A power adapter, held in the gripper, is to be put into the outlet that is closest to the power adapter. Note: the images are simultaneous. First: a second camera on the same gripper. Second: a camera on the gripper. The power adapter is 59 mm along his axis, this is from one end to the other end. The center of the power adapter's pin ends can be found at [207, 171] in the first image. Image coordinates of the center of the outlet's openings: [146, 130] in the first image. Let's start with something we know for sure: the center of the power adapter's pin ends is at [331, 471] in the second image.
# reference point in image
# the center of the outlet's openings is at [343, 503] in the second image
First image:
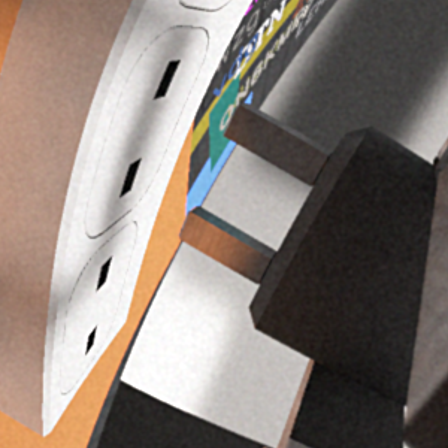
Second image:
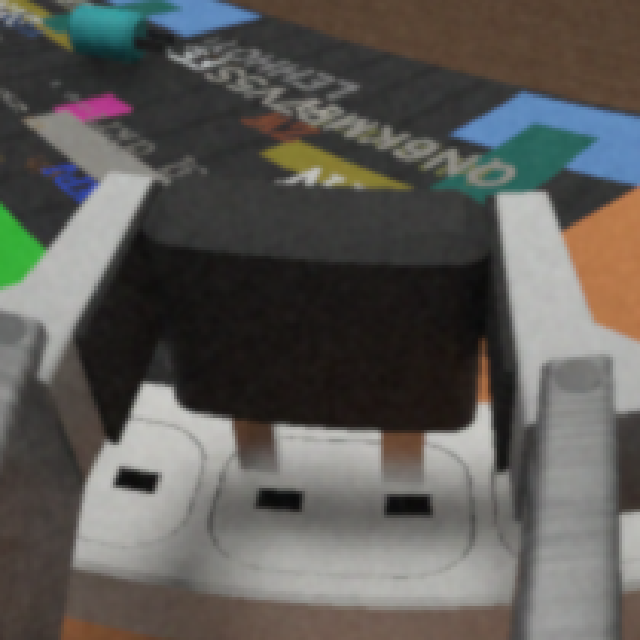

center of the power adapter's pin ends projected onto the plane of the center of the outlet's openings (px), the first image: [133, 133]
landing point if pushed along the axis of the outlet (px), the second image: [337, 527]
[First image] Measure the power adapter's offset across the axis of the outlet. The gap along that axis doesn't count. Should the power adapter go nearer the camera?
No
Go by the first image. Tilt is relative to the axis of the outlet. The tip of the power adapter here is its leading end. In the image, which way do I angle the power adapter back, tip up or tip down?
Tip down
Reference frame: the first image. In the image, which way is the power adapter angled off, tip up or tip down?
Tip up
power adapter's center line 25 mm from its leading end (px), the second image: [325, 378]
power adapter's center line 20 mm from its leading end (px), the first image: [299, 224]
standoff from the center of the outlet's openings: 17 mm
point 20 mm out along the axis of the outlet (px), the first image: [230, 173]
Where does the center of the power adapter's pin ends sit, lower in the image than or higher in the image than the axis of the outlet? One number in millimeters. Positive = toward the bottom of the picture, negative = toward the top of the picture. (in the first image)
+2
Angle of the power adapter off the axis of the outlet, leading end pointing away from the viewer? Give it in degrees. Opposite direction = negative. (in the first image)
+4
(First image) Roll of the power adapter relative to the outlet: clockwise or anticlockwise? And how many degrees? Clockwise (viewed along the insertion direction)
1° clockwise
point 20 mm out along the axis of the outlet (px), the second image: [337, 435]
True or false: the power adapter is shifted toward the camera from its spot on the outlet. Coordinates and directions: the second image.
True
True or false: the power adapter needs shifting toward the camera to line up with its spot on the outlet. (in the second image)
False
